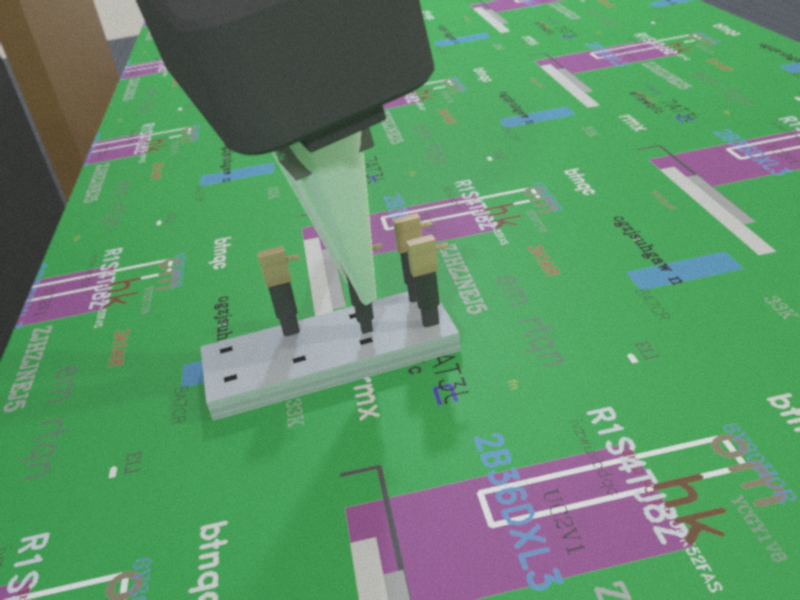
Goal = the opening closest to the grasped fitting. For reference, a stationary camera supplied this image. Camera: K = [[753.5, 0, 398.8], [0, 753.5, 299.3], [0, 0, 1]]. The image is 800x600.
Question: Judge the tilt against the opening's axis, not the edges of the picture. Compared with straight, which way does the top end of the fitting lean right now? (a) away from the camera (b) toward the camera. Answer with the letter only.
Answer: b

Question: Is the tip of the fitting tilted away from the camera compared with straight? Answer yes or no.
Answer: yes

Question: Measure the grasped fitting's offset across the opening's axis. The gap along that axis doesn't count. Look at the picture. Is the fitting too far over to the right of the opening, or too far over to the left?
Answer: right

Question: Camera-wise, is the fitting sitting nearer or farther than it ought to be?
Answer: farther
